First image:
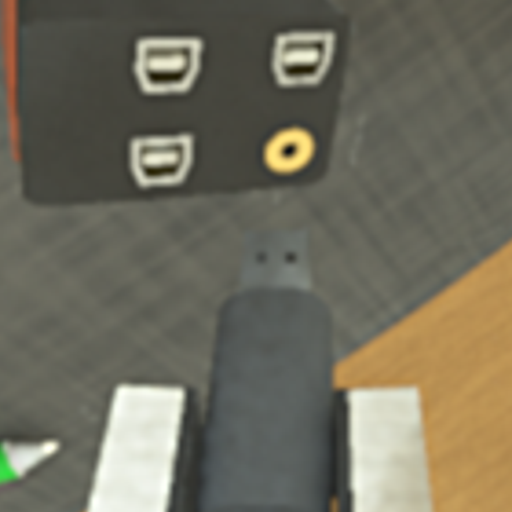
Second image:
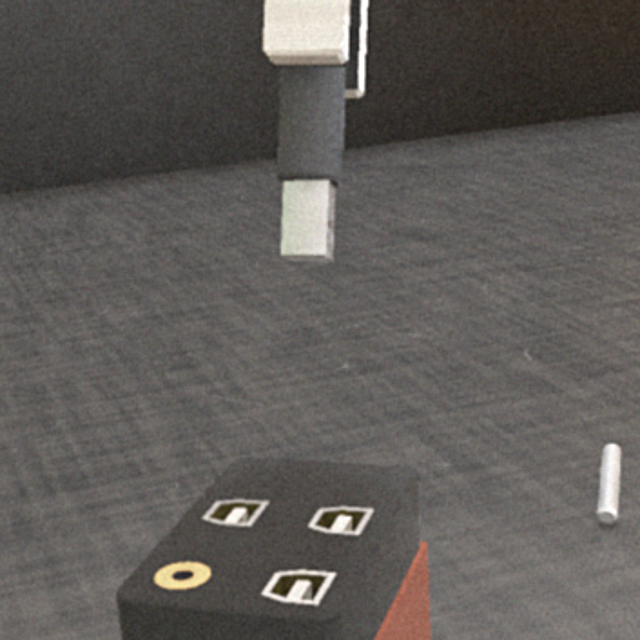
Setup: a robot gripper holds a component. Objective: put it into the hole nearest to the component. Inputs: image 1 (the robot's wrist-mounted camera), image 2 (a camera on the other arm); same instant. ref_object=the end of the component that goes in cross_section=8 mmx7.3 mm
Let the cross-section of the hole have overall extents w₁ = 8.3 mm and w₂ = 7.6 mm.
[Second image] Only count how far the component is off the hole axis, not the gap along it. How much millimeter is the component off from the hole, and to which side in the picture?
3 mm to the left
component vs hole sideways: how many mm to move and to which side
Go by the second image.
3 mm, right
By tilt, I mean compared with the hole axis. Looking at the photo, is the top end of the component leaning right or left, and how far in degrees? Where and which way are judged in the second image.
Right, 6°
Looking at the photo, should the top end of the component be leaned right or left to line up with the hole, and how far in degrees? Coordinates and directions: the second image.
Left, 6°
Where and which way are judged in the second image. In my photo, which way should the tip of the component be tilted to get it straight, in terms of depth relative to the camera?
Away from the camera
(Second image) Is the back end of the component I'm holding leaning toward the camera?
No.
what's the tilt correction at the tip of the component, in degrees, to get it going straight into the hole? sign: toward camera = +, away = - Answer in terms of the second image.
-20°
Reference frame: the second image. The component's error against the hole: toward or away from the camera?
Toward
